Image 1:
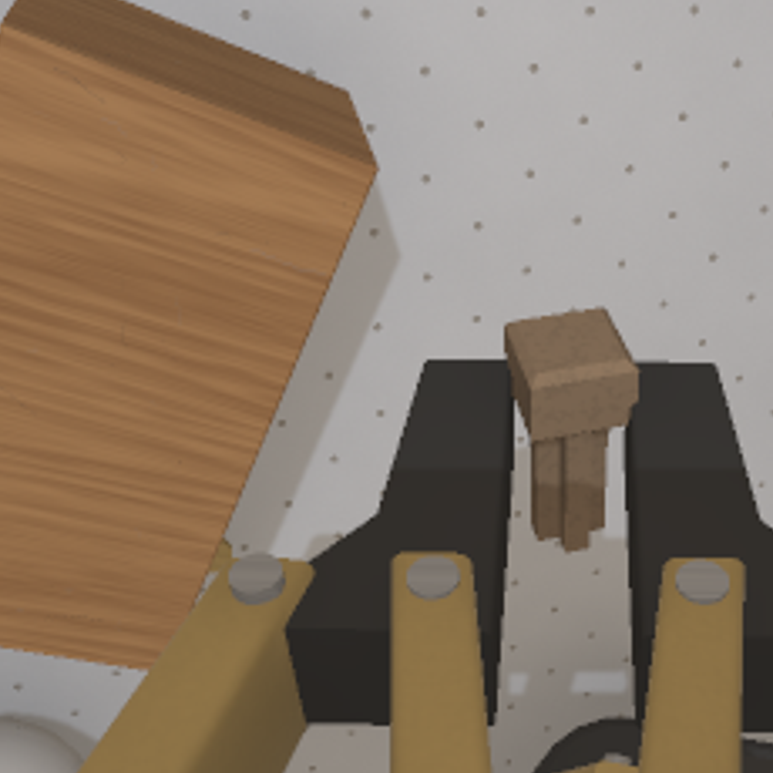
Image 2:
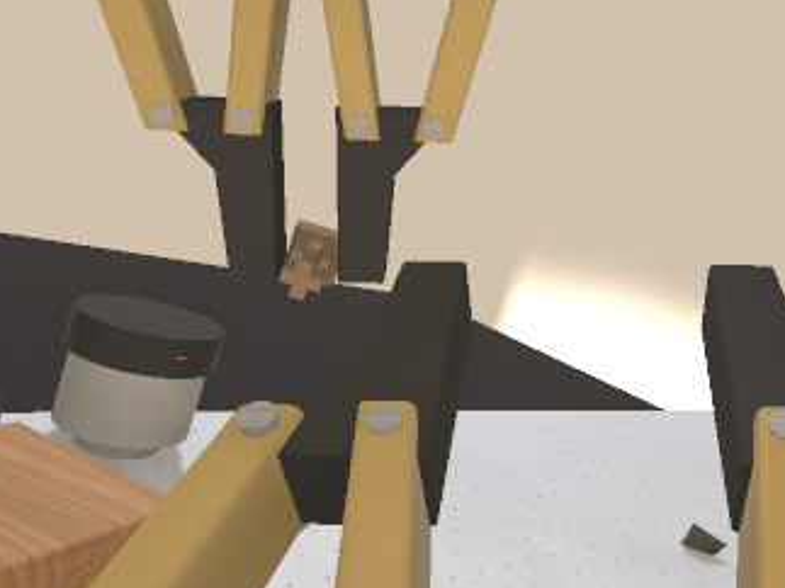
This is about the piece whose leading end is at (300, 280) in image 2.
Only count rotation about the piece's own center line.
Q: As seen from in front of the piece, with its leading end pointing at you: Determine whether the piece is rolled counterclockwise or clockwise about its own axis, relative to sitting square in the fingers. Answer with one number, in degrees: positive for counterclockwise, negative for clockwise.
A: -16

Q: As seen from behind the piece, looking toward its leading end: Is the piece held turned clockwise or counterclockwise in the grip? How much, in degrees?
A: counterclockwise, 16°

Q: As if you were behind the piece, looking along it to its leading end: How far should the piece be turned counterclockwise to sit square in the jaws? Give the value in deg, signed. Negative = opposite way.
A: -16

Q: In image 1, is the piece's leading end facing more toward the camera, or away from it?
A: away
